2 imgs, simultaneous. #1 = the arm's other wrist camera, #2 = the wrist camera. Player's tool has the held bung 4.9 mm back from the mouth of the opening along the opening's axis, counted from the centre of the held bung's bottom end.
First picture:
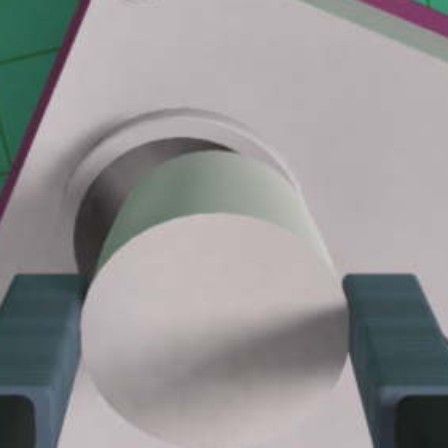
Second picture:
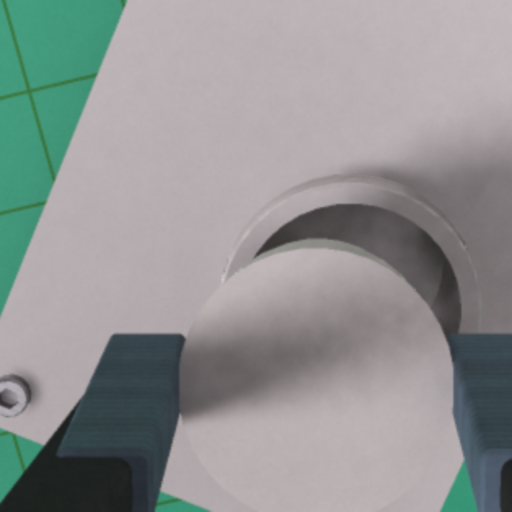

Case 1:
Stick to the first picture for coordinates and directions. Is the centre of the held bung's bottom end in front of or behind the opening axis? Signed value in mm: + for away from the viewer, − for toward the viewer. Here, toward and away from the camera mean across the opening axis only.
-2

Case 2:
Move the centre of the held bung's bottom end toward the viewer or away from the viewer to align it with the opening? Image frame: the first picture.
Away

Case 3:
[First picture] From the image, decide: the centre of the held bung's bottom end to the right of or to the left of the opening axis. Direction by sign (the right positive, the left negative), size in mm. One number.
4

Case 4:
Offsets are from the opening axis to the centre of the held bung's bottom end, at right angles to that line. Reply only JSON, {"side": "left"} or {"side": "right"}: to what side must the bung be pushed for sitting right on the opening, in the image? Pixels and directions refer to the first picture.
{"side": "left"}

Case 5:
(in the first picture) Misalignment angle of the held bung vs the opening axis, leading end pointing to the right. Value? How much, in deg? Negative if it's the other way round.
-1

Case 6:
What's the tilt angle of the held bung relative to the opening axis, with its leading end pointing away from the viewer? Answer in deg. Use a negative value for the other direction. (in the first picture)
-8

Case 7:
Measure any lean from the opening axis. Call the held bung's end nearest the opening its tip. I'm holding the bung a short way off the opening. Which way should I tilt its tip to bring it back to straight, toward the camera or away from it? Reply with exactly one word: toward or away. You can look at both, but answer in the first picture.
away
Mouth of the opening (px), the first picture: (182, 242)
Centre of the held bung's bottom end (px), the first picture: (213, 241)
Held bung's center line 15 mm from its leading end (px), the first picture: (214, 299)
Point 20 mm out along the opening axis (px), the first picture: (177, 300)
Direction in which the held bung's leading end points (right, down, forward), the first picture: [-0.01, -0.29, 0.96]
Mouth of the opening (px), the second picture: (350, 311)
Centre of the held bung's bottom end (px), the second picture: (318, 338)
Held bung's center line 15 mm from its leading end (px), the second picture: (316, 368)
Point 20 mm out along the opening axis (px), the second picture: (354, 368)
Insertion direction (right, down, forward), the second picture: [0.00, -0.14, 0.99]
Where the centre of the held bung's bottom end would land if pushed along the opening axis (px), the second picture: (318, 325)
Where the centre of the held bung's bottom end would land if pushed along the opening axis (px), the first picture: (213, 228)

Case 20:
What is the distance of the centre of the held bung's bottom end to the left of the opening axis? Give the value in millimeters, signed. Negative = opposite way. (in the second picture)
4

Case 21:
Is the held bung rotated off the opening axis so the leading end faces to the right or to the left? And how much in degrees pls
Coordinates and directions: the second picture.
1° right

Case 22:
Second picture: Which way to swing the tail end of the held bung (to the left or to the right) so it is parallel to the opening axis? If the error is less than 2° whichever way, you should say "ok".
ok
